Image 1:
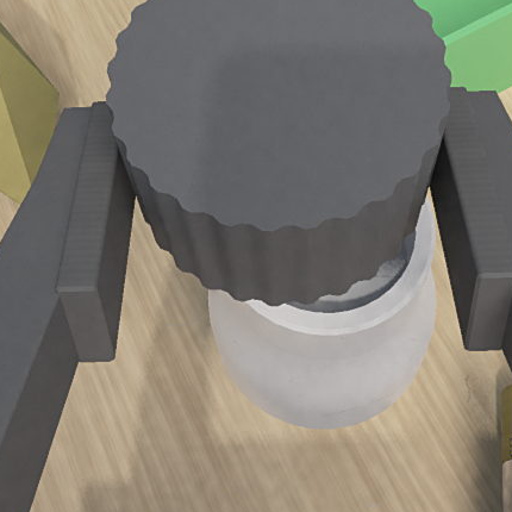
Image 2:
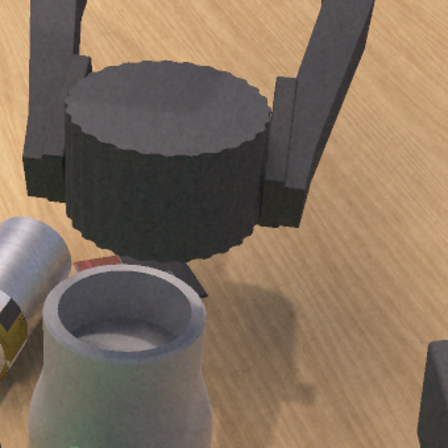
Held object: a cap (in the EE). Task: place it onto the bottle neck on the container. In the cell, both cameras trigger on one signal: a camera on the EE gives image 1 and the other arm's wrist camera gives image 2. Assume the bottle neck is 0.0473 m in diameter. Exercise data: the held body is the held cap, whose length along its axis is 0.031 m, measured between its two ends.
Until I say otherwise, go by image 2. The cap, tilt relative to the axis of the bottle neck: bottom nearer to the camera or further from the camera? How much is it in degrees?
0 degrees

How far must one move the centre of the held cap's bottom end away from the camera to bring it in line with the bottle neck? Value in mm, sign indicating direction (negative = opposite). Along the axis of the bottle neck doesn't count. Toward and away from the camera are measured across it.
-1.8

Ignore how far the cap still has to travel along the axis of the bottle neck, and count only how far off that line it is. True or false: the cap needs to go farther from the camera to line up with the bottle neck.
False
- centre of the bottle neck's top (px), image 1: (324, 224)
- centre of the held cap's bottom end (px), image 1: (280, 165)
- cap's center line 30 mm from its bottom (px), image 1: (276, 73)
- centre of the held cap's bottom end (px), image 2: (162, 207)
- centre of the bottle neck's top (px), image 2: (124, 309)
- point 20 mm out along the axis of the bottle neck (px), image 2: (127, 251)
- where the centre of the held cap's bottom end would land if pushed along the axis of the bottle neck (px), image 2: (156, 306)
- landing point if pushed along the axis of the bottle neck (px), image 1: (283, 239)

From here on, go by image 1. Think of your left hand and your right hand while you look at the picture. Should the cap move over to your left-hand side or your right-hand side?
It should move over to the right-hand side.

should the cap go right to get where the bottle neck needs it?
yes
